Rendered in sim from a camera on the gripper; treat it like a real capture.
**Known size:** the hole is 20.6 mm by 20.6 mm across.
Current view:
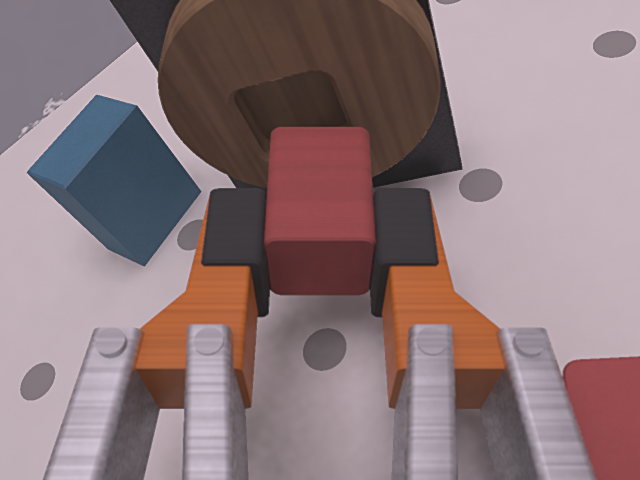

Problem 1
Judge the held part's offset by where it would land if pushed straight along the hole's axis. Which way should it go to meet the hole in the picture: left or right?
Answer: Left
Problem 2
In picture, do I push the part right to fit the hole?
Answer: No
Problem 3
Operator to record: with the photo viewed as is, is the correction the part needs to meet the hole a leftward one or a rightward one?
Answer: Leftward
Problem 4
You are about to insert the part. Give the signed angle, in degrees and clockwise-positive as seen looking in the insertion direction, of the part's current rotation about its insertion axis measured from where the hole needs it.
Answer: +18°
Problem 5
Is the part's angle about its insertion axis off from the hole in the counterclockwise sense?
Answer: No.
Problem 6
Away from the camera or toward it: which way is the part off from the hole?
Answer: away
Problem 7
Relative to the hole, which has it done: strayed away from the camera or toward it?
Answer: away
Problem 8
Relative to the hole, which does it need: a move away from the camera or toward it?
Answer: toward
